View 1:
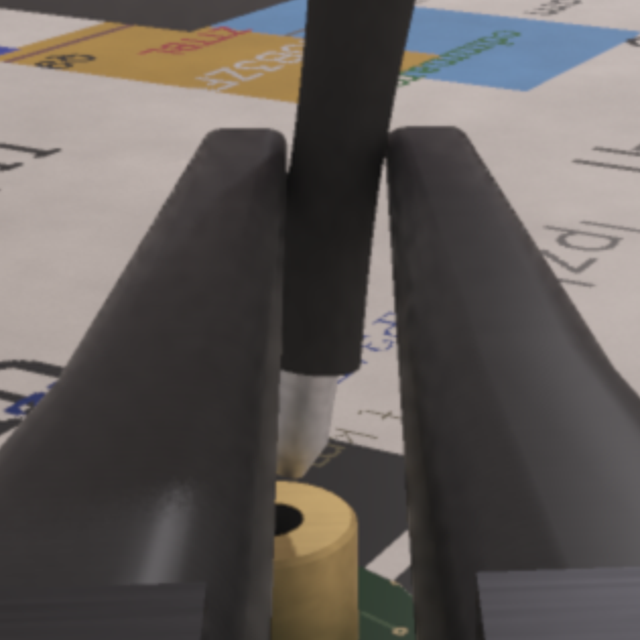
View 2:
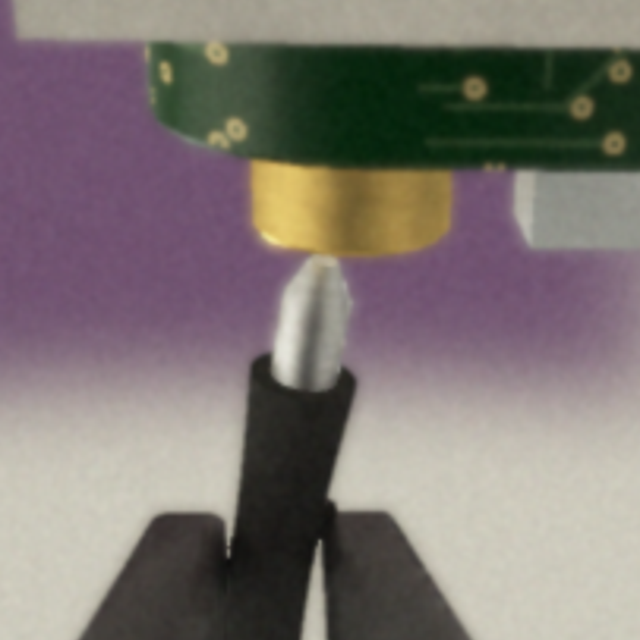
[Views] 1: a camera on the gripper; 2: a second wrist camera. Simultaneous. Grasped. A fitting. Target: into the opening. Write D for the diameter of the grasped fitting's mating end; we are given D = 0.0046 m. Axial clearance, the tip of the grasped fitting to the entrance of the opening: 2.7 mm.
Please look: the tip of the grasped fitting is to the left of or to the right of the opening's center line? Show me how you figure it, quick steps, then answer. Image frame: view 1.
Tip at (289, 472), opening at (265, 519)
Gap along the axis ≈ 2.7 mm
Pushed straight in, it lands at (290, 507)
Its miss has a component of 25.0 px right
Scale that way ≈ 14.59 px/mm
Offset = 25.0 / 14.59 = 1.7 mm
Answer: Right
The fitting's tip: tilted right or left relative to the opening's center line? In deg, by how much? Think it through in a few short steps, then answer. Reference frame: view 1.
Tip at (289, 472)
30 mm back along its center line: (354, 48)
If it were straight, that would be at (280, 48)
The difference has a component of 74.8 px right
At about 15.45 px/mm, that's 74.8 / 15.45 = 4.8 mm
Its rear end leans asin(4.8 / 30) = 9° that way, so its tip points left
Answer: Left, 9 degrees
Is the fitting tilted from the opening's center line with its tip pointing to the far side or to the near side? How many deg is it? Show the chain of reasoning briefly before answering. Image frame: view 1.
If it were straight, the fitting would be seen about 64° from end-on
It's seen about 68° from end-on
Its rear end leans 68 - 64 = 4° to the far side, so its tip points to the near side
Answer: Near side, 4 degrees
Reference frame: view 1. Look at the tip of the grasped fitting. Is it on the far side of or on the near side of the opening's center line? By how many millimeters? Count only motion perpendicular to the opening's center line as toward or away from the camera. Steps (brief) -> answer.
View 1: tip at (289, 472), opening at (265, 519)
View 2: tip at (324, 259), opening at (351, 227)
Let g be the gap along the axis, d the offset away from view 1's camera, and s the offset to the right in view 1
s ≈ 1.7 mm
In view 1 it looks 3.1 mm out along the axis: 0.89 g + 0.46 d = 3.1
In view 2 it looks 2.1 mm out along the axis: 0.95 g - 0.3 d = 2.1
Solving: g = 2.7 mm, d = 1.5 mm
Answer: Far side, 1.5 mm
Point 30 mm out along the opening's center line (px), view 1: (254, 95)
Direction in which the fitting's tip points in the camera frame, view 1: [-0.17, 0.96, 0.21]
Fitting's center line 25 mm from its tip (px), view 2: (267, 578)
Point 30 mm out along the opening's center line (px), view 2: (347, 632)
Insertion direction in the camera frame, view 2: [0.03, -0.88, -0.48]
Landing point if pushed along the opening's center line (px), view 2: (324, 219)
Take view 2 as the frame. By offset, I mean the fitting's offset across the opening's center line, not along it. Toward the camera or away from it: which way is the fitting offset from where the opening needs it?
Away
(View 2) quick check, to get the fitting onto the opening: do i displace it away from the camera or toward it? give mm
toward the camera, 1.6 mm
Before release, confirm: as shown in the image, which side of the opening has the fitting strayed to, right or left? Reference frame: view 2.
Left
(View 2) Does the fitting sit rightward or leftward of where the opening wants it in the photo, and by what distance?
Leftward, 1.7 mm
